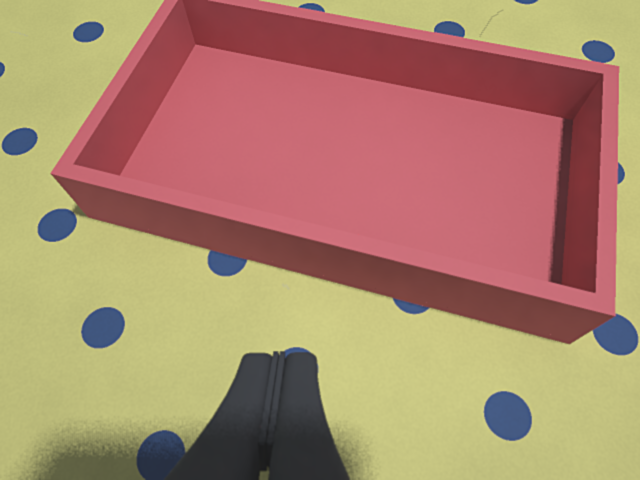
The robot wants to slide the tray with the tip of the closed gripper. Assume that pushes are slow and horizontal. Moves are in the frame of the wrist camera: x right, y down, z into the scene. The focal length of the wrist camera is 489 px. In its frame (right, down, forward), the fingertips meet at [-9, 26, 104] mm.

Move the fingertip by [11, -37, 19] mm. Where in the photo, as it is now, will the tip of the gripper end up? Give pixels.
[327, 195]

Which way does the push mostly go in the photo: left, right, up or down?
up

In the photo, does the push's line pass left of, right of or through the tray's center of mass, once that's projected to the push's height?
Through it

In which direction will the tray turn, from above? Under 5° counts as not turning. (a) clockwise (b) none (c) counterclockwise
b
